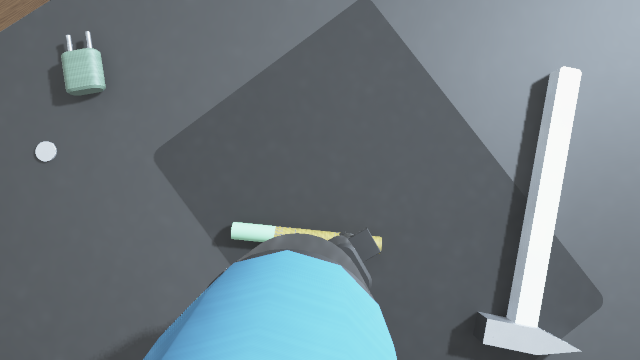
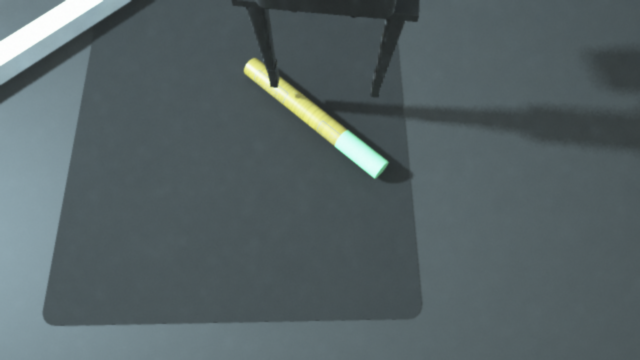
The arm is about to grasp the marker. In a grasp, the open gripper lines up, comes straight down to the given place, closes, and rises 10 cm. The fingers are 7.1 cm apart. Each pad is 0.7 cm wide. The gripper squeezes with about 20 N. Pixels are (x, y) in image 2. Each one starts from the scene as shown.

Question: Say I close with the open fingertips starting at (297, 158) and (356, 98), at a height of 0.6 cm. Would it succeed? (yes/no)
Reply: yes

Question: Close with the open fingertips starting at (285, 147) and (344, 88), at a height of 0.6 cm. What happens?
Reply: It's held firmly, and lifts cleanly.

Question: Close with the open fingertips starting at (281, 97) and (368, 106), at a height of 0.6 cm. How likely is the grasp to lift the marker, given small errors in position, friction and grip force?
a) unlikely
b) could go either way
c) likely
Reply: a

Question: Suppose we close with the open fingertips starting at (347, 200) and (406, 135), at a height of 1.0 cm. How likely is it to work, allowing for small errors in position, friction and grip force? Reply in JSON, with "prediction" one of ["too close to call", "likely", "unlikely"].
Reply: {"prediction": "too close to call"}

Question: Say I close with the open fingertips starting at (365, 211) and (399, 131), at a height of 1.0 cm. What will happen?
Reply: It slips out as the fingers close.

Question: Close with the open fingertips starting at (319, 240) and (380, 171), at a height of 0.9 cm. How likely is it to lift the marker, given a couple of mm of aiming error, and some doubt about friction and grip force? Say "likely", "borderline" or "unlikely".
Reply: unlikely

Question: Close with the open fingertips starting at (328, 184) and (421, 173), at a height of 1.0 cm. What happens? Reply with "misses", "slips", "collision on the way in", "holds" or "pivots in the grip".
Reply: slips

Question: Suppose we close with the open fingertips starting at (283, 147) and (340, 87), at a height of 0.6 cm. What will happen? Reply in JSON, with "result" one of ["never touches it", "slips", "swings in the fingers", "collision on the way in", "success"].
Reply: {"result": "success"}

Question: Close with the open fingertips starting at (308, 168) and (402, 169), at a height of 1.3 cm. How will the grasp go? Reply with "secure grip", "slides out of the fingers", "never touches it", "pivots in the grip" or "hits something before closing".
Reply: slides out of the fingers

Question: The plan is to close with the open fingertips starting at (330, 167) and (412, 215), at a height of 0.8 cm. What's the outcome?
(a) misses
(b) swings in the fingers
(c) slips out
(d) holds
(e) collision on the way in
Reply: a

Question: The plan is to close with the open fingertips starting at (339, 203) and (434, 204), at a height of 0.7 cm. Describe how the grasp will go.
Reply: The fingers miss it, and close on air.

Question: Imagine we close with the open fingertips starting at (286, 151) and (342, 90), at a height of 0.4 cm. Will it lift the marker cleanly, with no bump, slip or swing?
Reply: Yes.

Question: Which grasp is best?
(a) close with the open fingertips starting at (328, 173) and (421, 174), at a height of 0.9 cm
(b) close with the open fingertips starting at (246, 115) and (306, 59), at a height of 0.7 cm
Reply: (b)
